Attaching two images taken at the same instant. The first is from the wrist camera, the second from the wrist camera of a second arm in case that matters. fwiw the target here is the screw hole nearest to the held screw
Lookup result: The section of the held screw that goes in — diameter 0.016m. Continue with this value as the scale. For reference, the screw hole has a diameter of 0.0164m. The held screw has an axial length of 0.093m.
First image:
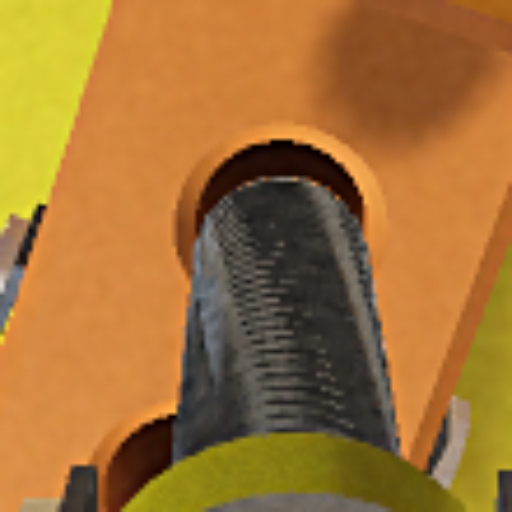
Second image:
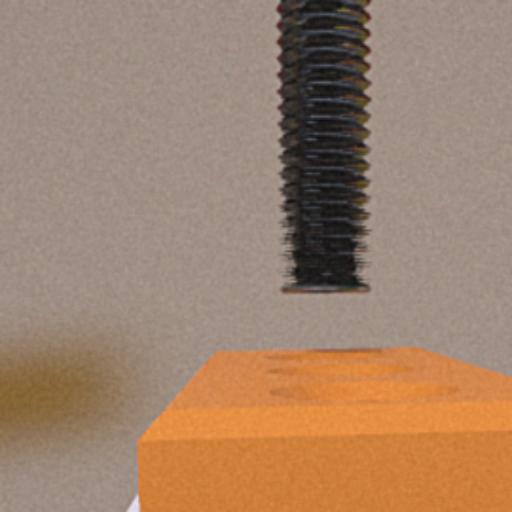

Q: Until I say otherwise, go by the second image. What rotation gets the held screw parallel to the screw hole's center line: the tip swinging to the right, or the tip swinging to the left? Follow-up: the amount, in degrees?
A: Right, 1°

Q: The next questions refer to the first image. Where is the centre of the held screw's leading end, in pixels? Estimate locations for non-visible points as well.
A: (280, 257)

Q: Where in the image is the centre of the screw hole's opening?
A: (281, 228)

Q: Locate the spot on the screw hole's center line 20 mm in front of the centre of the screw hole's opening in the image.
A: (280, 286)

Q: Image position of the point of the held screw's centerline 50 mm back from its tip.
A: (287, 445)

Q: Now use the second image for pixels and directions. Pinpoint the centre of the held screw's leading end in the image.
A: (325, 293)

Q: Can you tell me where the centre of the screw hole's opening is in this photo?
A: (326, 356)

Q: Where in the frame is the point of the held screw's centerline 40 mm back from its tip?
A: (323, 53)

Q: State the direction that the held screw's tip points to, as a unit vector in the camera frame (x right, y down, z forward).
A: [0.01, 1.00, 0.02]

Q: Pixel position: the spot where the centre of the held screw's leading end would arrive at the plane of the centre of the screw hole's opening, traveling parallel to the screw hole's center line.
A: (326, 356)

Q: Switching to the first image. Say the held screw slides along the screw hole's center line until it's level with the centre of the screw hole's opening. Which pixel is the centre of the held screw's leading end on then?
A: (281, 227)

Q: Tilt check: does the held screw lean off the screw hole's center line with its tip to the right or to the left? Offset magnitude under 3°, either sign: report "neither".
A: neither

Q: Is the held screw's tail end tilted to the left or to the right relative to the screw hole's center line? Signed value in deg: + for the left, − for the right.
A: -1
